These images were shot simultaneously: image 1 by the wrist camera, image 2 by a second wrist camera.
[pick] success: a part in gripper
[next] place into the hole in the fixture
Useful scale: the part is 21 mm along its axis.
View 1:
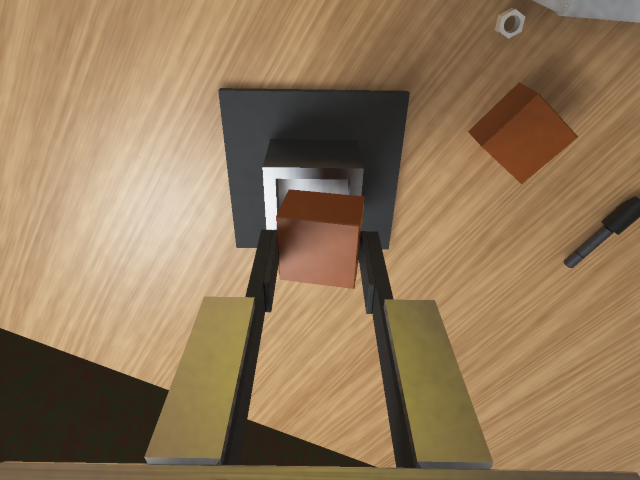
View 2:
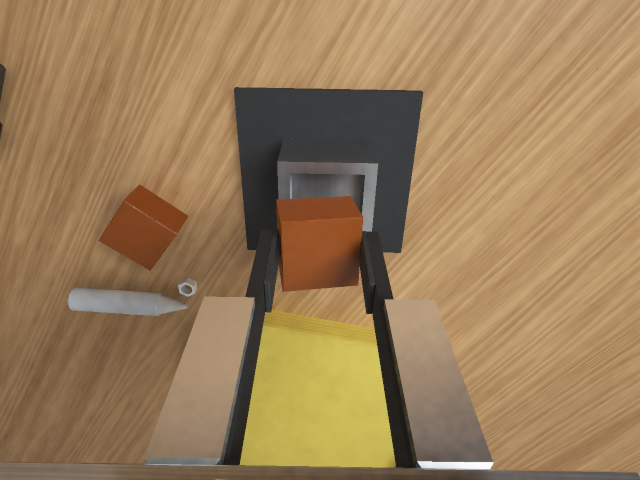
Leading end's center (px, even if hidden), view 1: [325, 224]
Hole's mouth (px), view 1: [312, 211]
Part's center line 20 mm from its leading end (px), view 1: [317, 253]
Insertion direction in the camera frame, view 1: [0.00, -0.55, 0.83]
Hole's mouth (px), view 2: [326, 208]
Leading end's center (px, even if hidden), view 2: [313, 230]
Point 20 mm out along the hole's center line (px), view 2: [326, 229]
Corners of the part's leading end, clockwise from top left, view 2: [277, 200], [349, 196], [346, 258], [279, 263]
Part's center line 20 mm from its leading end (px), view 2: [321, 254]
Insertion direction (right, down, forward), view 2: [0.02, -0.51, 0.86]
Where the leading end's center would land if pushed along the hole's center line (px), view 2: [314, 214]
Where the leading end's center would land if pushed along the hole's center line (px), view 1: [324, 205]
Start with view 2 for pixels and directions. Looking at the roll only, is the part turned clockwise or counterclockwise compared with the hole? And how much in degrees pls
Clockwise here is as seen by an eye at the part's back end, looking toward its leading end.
0 deg
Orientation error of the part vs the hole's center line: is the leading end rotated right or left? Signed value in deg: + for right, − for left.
-10
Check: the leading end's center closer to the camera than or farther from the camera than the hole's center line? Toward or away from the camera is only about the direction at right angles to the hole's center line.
Farther
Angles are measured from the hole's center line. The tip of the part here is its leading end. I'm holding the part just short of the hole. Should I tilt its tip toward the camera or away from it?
Toward the camera.
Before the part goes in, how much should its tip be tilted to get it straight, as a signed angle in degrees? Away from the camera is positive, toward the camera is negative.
-2°
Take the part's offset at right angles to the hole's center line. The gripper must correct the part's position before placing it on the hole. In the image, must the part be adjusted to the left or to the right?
To the right
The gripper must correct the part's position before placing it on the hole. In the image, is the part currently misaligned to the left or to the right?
To the left
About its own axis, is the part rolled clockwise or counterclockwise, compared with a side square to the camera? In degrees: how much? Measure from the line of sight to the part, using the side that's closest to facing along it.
Clockwise, 17 deg
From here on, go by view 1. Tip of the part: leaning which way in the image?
Right
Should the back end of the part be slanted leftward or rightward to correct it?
It should be slanted rightward.
